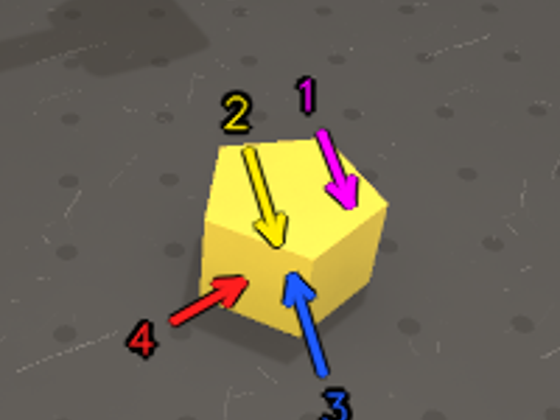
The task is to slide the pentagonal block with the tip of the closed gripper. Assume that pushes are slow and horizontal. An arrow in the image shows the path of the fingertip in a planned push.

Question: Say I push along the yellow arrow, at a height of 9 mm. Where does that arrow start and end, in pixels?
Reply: From (248, 150) to (277, 242)

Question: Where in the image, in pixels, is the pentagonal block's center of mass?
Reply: (284, 232)

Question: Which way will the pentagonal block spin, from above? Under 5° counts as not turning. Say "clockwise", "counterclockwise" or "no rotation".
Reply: no rotation
